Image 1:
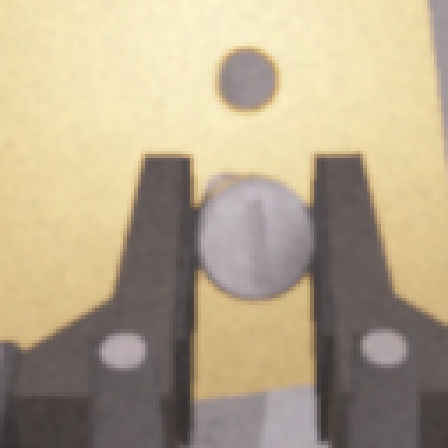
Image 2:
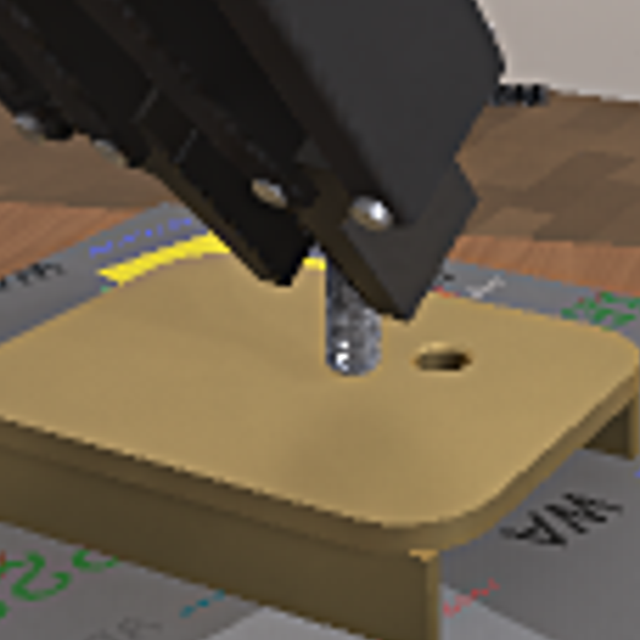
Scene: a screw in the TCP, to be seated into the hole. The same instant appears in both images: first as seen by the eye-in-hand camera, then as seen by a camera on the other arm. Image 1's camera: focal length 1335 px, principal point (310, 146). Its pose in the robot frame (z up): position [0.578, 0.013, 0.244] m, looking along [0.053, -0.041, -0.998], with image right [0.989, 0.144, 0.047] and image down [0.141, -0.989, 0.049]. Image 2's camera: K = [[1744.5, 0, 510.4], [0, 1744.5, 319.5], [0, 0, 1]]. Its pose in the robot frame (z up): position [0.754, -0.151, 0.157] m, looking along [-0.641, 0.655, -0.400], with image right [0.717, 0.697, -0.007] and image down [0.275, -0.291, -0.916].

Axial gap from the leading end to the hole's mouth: 4.9 mm
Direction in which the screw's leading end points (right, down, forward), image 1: [-0.17, -0.12, 0.98]
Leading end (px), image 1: (227, 196)
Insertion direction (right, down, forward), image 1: [-0.05, -0.05, 1.00]
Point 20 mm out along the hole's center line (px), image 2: (438, 233)
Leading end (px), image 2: (353, 362)
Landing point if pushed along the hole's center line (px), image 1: (228, 193)
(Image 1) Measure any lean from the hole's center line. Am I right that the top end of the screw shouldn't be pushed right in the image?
Yes
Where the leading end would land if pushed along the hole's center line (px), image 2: (354, 393)
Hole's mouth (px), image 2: (441, 357)
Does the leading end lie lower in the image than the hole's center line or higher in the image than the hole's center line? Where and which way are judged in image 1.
Lower
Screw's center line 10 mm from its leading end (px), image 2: (352, 302)
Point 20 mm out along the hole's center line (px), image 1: (246, 79)
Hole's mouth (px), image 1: (246, 79)
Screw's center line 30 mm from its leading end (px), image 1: (253, 235)
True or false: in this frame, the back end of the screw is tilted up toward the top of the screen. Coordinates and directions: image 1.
False
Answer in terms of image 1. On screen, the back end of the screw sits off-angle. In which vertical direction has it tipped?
Down
